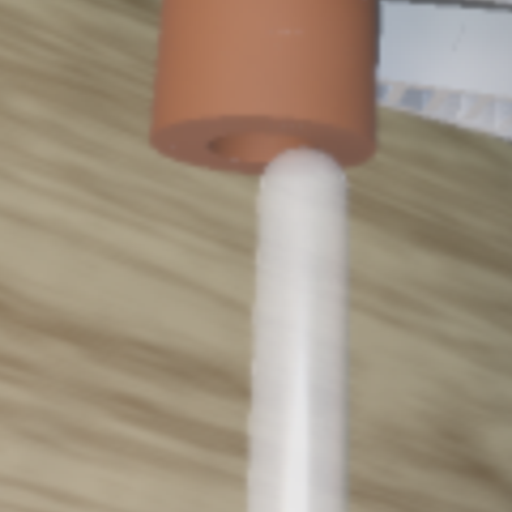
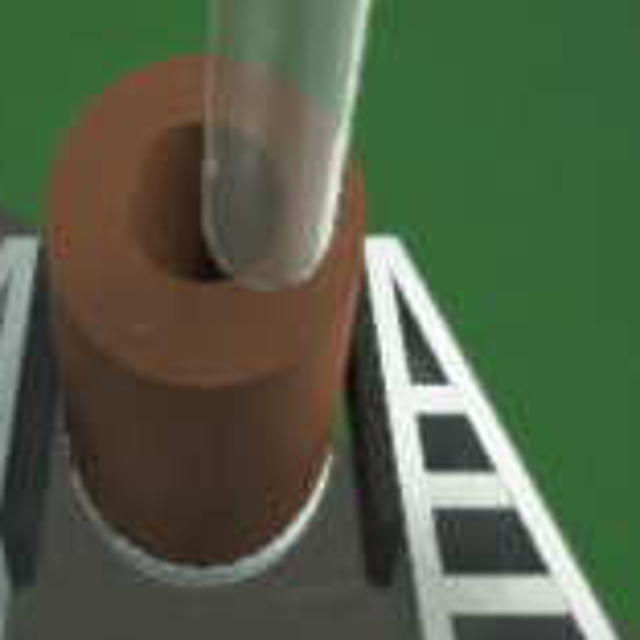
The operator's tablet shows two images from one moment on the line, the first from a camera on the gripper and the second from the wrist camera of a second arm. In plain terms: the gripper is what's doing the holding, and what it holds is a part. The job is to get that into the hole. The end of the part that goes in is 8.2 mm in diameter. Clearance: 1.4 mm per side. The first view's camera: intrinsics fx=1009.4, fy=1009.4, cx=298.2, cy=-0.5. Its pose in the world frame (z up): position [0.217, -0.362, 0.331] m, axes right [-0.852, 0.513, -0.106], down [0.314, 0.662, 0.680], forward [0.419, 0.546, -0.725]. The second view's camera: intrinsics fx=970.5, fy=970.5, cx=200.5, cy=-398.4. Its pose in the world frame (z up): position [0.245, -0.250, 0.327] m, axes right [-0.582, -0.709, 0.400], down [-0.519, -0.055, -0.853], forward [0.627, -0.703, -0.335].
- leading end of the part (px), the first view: [304, 149]
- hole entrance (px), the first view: [263, 148]
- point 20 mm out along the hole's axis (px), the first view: [253, 365]
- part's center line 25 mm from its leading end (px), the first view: [298, 439]
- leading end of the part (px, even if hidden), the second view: [263, 246]
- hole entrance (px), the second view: [204, 196]
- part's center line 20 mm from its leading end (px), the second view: [283, 46]
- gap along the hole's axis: 0.9 mm
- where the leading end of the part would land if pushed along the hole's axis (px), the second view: [262, 254]
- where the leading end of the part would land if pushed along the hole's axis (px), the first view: [304, 140]

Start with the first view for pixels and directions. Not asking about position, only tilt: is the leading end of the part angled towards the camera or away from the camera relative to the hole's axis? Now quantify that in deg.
away, 1°

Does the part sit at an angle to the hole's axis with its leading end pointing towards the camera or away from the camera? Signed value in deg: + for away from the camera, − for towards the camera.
1

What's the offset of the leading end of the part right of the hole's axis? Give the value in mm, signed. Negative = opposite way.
4.0

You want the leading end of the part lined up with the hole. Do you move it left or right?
left

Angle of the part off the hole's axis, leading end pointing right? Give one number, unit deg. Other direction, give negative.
0

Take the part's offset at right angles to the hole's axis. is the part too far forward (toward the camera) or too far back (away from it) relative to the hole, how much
too far forward, 3.6 mm
